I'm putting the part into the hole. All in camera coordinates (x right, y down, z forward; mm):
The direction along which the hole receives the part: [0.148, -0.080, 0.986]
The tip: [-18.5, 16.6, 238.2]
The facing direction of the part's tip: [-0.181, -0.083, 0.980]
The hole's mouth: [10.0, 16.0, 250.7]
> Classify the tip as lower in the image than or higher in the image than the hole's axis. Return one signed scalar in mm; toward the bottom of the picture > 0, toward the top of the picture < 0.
0
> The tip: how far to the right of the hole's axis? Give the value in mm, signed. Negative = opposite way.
-26
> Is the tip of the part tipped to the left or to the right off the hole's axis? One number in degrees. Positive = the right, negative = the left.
-19
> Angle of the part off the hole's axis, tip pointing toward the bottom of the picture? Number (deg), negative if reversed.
0
